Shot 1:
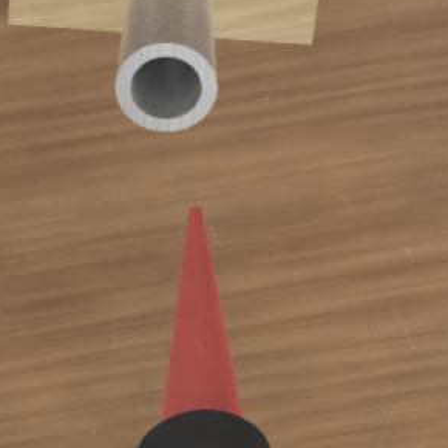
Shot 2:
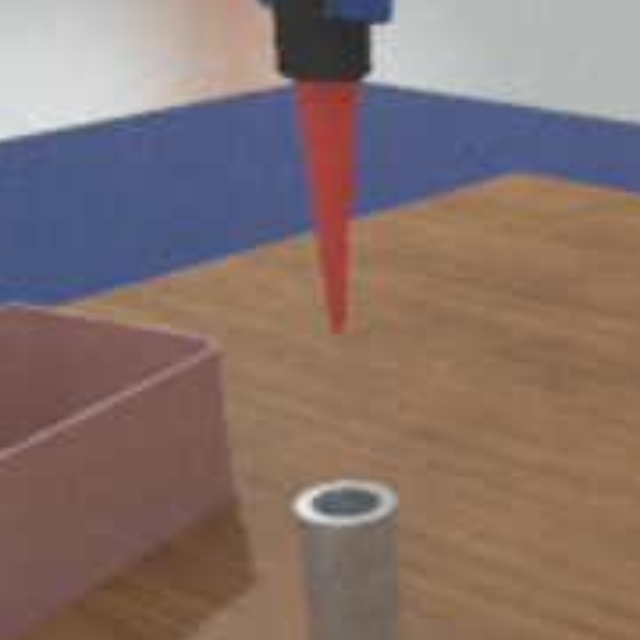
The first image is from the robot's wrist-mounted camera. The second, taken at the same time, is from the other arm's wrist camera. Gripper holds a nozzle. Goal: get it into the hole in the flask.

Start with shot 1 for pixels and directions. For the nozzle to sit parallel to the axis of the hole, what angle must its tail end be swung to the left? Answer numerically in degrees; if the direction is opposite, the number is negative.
1
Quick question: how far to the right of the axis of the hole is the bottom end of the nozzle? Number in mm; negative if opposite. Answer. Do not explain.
5.6
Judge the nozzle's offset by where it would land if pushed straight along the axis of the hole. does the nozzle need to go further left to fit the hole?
yes
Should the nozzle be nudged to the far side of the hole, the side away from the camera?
No
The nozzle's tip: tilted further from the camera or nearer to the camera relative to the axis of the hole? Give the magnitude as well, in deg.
2° nearer
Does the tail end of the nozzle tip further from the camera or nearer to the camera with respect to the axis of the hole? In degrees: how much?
2° further
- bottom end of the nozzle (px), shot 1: (195, 211)
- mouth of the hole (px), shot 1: (166, 88)
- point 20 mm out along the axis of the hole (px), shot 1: (164, 144)
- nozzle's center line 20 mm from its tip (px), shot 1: (198, 298)
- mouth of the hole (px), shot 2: (346, 502)
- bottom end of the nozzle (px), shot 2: (337, 331)
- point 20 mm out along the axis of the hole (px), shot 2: (339, 409)
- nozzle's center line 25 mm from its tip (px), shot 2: (330, 199)
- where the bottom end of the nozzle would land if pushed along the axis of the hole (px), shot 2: (348, 487)
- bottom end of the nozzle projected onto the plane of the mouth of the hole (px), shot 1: (193, 107)
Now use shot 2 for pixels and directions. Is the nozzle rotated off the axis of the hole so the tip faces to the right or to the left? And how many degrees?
1° left
